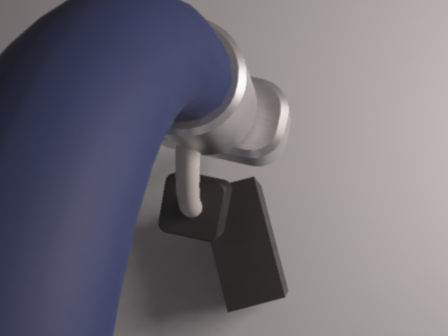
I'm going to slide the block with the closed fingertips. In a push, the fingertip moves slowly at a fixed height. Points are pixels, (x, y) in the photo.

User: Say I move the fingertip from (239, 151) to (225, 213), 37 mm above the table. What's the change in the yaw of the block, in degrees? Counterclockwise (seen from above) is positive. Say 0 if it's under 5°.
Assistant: 9
